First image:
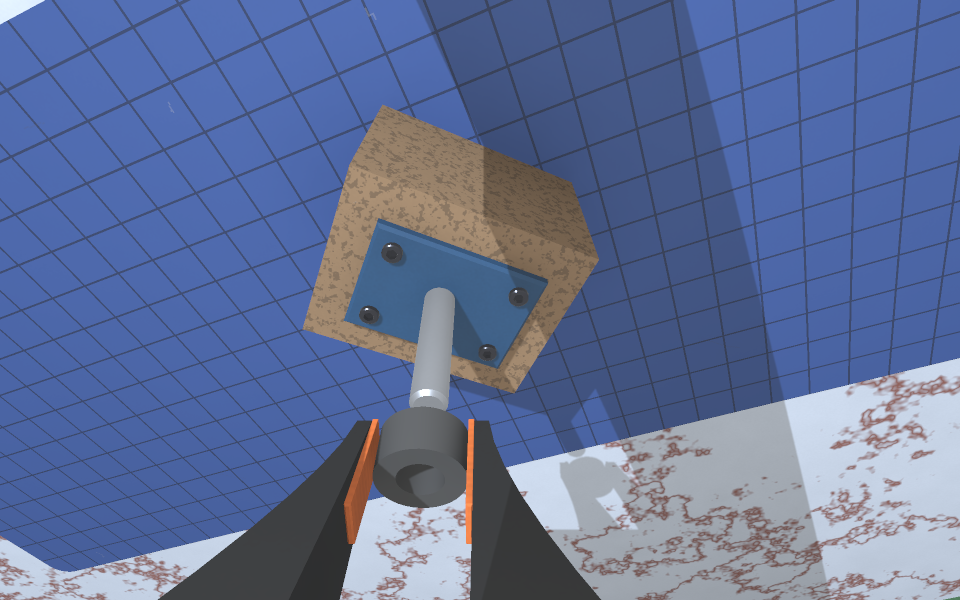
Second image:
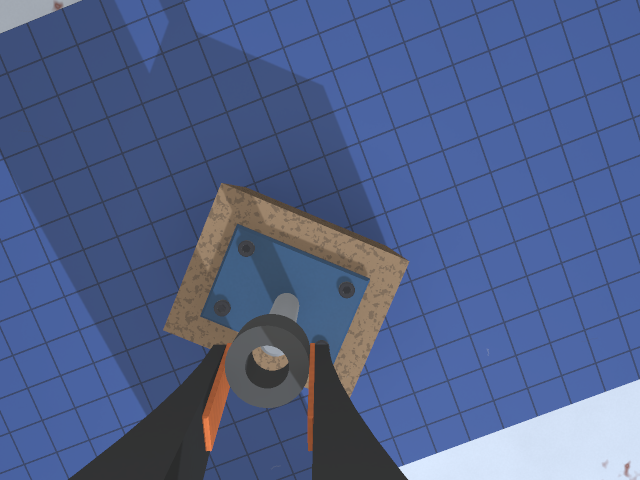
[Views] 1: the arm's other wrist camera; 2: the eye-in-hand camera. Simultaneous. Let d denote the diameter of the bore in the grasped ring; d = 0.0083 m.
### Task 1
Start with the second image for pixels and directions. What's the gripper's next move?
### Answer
It's lined up and straight, so guide it straight on.
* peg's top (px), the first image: (428, 406)
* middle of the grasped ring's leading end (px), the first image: (425, 436)
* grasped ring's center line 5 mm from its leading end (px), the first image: (422, 458)
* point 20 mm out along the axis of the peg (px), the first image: (418, 498)
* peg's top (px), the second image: (275, 341)
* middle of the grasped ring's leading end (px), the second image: (272, 351)
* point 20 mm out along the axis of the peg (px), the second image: (264, 375)
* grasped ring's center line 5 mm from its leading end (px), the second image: (269, 359)
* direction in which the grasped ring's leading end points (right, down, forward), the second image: [0.00, -0.08, 1.00]
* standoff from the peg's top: 7 mm
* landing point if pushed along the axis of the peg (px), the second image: (275, 340)
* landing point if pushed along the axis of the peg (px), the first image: (428, 407)
